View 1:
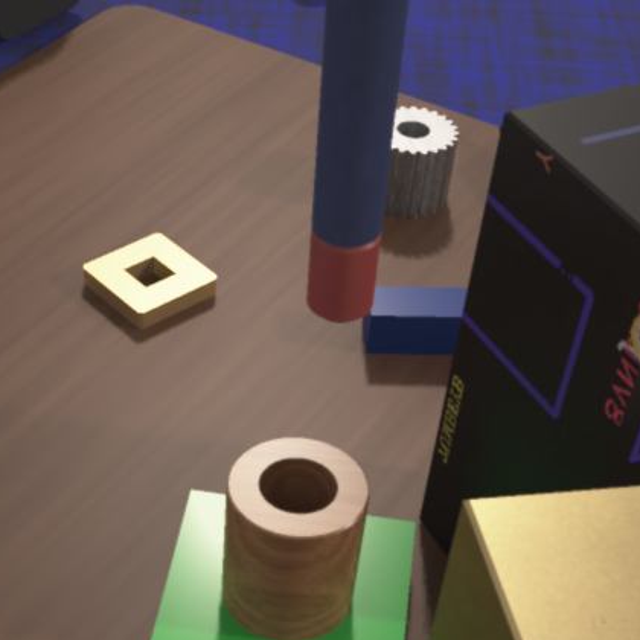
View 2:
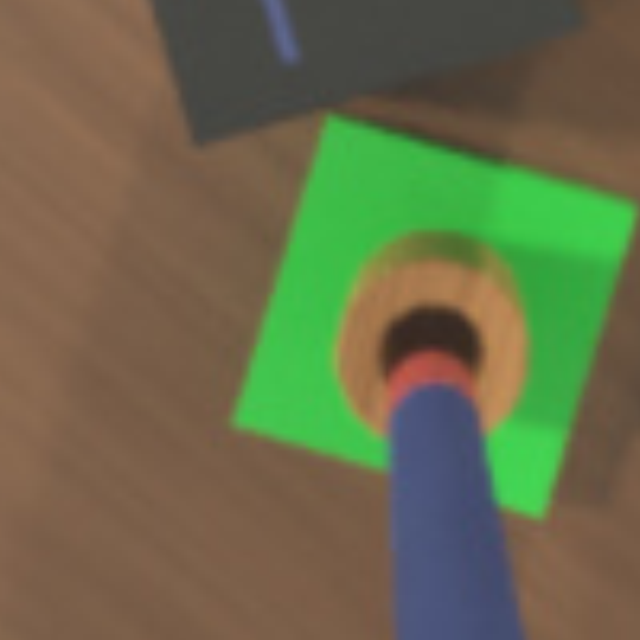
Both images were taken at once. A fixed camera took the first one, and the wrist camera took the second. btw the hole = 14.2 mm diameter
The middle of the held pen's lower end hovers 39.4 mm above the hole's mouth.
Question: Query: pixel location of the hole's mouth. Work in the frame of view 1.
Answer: (298, 485)

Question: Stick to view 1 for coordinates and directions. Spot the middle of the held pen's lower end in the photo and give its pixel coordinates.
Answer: (339, 305)

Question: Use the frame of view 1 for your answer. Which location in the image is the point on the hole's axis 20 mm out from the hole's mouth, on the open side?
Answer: (307, 399)

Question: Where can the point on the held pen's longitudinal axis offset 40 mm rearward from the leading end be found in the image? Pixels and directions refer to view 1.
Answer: (361, 65)

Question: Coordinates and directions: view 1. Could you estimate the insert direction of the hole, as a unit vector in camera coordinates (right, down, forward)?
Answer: [-0.03, 0.67, 0.74]

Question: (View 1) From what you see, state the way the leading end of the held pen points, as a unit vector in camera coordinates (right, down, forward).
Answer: [0.00, 0.63, 0.77]

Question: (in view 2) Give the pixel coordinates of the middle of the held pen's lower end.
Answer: (430, 394)

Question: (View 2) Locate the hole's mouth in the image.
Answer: (432, 356)

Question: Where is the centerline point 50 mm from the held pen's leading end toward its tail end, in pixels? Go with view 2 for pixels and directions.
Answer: (447, 530)

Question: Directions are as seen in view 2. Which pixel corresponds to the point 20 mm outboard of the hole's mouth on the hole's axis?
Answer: (430, 388)

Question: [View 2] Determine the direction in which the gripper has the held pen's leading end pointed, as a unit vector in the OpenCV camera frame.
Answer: [-0.07, -0.05, 1.00]

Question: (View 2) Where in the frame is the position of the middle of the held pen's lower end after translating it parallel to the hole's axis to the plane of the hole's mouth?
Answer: (435, 330)

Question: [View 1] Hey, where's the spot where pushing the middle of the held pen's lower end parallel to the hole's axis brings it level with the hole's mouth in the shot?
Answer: (317, 485)

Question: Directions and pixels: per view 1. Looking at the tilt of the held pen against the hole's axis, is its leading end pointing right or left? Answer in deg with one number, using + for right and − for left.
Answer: 1.3

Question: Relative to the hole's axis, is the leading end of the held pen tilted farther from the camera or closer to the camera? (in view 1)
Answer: farther

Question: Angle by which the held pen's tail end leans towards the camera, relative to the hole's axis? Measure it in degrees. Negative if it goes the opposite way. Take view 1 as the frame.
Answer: 3.0

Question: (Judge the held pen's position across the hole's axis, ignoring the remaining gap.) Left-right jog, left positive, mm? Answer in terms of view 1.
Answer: 3.4 mm

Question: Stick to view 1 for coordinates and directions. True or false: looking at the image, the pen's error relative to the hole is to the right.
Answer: True

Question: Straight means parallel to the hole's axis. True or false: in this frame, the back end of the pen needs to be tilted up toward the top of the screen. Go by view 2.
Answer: True

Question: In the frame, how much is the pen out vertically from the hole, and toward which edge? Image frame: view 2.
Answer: 3.4 mm, toward the top edge

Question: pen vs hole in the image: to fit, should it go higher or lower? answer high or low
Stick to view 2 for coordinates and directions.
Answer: low
